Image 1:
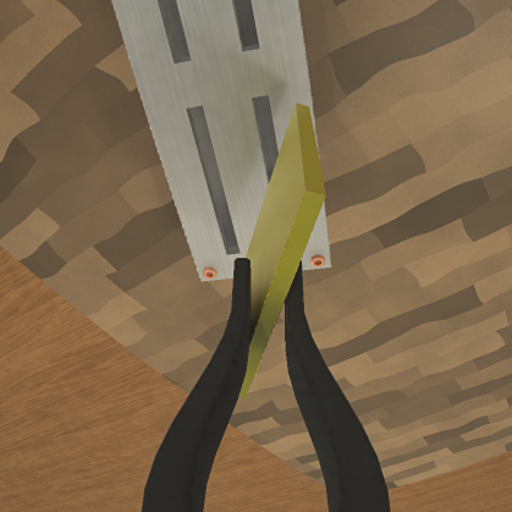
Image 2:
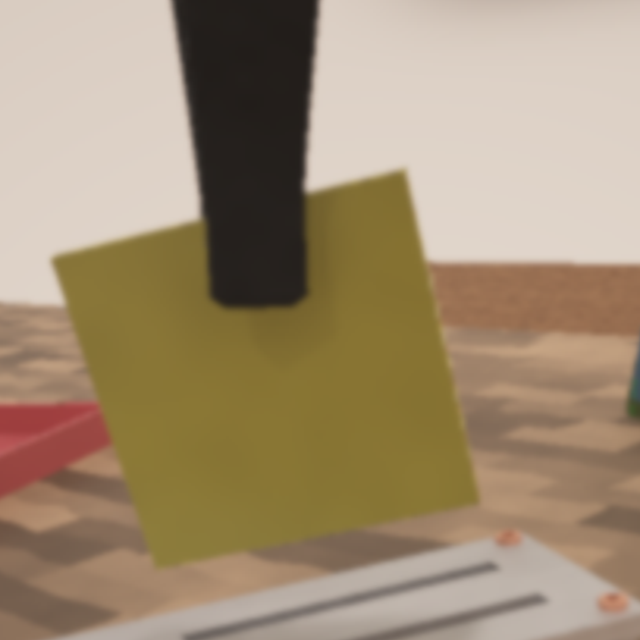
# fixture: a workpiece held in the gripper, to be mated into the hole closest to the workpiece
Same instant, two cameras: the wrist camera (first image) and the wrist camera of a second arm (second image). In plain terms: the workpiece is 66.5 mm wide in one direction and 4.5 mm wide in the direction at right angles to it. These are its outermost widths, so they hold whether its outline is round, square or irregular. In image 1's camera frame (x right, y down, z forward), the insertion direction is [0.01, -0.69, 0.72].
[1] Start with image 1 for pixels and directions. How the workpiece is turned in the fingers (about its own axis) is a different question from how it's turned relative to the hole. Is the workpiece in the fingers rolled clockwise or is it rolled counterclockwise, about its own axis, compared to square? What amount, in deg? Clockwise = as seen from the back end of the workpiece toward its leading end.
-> 16° clockwise

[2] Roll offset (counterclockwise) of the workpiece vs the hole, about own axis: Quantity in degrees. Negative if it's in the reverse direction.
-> -25

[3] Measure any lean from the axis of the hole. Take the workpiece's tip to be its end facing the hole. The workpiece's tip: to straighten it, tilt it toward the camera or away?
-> Toward, by 7°.

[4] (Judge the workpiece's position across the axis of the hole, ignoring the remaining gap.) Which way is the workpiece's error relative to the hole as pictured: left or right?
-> Left

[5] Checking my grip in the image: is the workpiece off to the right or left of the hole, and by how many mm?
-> Left, 1 mm

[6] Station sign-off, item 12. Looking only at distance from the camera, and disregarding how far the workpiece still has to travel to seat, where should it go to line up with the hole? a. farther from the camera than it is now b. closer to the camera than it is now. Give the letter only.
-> a
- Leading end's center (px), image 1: (272, 193)
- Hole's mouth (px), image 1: (275, 179)
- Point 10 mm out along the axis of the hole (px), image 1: (275, 194)
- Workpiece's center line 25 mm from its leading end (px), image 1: (272, 231)
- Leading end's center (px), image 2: (316, 534)
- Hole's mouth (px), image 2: (345, 601)
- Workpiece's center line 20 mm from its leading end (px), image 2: (289, 438)
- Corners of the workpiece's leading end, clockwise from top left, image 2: (160, 562), (480, 496), (480, 504), (155, 570)
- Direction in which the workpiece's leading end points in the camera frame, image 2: [0.23, 0.88, 0.42]
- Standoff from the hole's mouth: 15 mm
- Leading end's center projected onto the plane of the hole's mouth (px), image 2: (326, 606)
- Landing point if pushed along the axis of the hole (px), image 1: (272, 169)

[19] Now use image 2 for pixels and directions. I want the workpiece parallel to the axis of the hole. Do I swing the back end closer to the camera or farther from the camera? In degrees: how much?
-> 1° farther

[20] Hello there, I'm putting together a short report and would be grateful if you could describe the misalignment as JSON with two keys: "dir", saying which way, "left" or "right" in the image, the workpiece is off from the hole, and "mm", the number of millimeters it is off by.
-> {"dir": "left", "mm": 4}

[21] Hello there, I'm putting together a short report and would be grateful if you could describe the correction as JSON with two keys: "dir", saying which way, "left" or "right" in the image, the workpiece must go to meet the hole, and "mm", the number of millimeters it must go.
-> {"dir": "right", "mm": 4}

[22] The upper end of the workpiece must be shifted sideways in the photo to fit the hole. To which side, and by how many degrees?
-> Right, 7°
